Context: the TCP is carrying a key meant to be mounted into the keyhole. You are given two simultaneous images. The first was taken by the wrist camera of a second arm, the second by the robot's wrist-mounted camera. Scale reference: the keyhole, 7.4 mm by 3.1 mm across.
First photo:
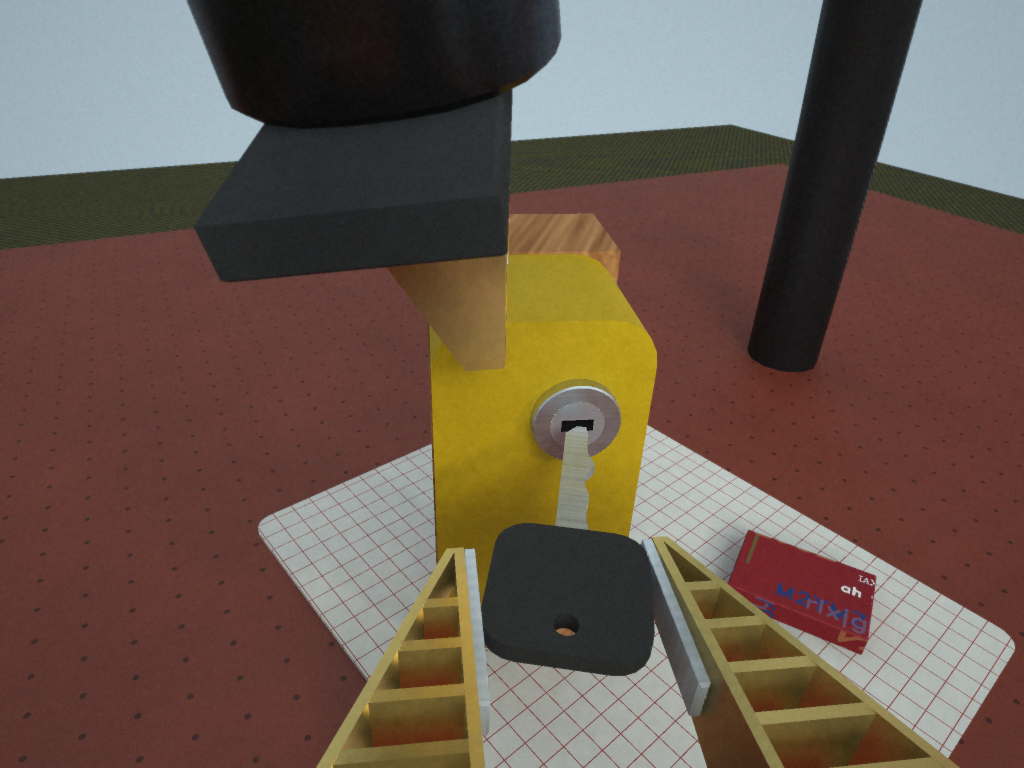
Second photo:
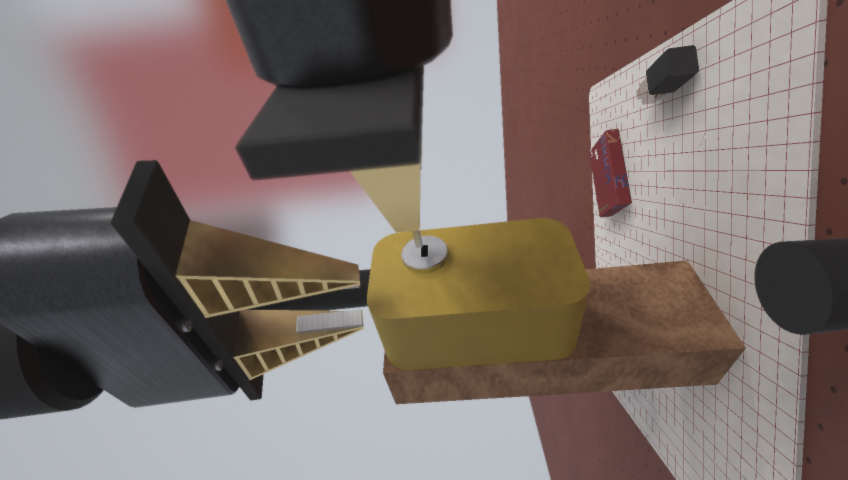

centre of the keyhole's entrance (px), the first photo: [577, 425]
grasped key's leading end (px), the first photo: [581, 430]
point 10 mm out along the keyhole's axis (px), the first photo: [586, 452]
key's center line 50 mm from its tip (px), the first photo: [567, 610]
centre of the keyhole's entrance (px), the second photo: [424, 251]
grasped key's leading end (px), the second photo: [419, 244]
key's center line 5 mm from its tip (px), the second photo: [418, 238]
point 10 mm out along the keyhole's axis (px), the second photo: [421, 234]
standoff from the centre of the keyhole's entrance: 4 mm
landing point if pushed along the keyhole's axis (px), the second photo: [421, 251]
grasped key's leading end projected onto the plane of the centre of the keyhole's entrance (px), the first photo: [577, 420]
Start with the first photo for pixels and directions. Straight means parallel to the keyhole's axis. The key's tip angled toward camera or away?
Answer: away
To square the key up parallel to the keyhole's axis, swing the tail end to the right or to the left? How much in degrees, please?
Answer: right, 13°
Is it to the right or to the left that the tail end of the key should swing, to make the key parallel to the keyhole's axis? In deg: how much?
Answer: right, 13°
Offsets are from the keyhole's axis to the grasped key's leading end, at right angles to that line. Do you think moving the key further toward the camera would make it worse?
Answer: Yes
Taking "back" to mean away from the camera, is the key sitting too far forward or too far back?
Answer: too far forward
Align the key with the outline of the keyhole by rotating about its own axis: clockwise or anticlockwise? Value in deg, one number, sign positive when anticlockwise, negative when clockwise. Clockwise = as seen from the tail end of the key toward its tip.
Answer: +1
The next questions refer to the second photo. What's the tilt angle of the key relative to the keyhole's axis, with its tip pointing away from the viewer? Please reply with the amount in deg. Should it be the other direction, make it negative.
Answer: +14
